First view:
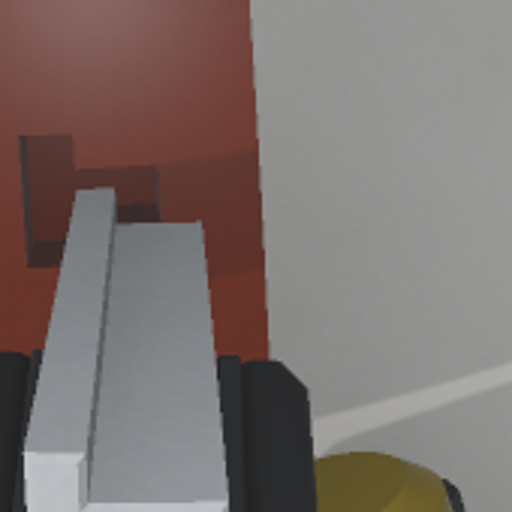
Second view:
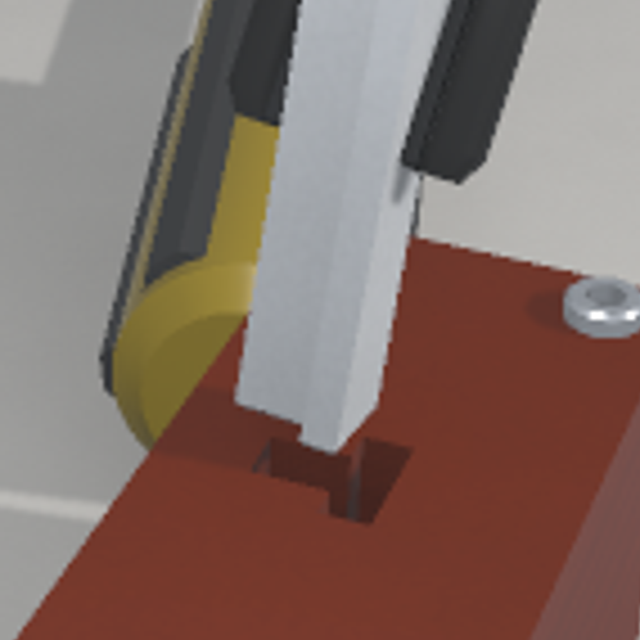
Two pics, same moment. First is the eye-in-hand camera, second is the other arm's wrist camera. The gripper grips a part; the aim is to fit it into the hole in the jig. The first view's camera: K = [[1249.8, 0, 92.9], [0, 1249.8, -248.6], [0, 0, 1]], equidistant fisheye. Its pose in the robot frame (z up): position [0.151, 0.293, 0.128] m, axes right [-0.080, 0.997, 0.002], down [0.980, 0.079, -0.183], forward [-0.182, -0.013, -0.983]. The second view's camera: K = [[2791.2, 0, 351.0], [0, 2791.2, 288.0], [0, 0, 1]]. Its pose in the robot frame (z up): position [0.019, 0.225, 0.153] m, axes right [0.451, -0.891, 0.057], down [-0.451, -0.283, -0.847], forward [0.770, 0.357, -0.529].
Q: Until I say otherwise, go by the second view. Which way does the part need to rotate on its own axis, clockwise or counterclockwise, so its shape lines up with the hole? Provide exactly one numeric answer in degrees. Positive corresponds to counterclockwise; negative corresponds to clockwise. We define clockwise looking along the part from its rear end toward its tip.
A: 2

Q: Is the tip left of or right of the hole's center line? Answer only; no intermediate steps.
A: Left

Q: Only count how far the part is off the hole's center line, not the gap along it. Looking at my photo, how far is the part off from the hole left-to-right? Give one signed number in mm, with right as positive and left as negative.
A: -2.2 mm

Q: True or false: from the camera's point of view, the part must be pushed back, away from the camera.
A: False

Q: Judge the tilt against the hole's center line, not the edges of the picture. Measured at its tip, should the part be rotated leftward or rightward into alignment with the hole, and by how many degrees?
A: Rightward, 6°

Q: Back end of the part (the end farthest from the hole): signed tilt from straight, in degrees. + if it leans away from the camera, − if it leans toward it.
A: 7°

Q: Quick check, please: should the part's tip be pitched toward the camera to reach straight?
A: No
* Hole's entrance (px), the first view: (91, 199)
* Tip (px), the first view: (140, 243)
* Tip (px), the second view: (298, 415)
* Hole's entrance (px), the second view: (326, 470)
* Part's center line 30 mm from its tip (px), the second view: (366, 31)
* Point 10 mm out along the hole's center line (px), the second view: (333, 354)
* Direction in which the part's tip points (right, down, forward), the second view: [-0.16, 0.90, 0.41]
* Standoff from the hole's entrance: 1.9 mm
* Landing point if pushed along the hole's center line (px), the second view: (297, 435)
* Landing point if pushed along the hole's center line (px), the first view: (139, 238)
